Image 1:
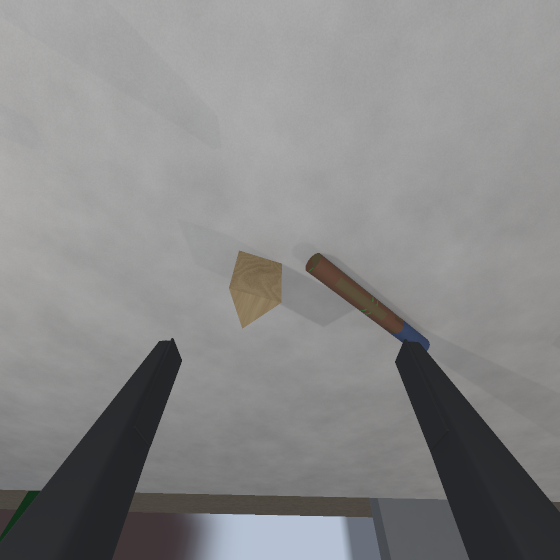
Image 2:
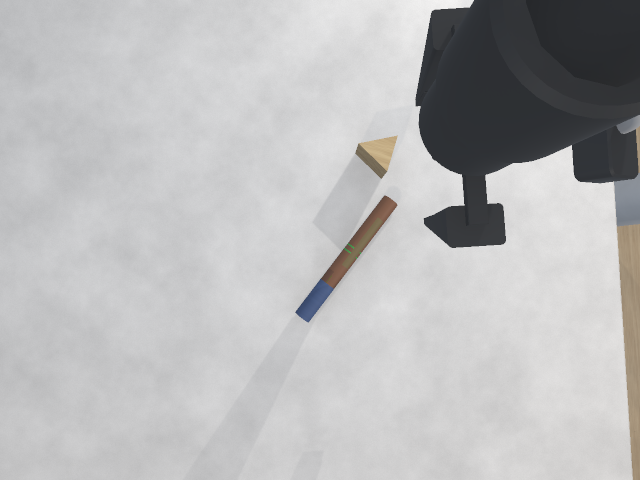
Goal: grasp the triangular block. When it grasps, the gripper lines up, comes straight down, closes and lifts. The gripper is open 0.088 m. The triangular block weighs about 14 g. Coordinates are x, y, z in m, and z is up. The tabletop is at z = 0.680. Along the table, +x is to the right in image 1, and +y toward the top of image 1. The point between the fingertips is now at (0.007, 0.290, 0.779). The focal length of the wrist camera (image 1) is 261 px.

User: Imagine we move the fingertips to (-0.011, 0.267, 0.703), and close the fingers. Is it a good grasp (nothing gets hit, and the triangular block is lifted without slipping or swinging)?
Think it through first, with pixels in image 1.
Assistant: Open fingertips: (196, 280) and (324, 280)
Their height above the table: 0.023 m
Way in: clear.
The fingers overlap it by 0.021 m from their tips.
Width at the pads: 0.030 m
Once gripped, the pads press on it head-on.
Weight: about 14 g
Center of mass: (254, 285), 0.007 m horizontally from the middle of where it's gripped
The pads can hold that.
Answer: Yes.
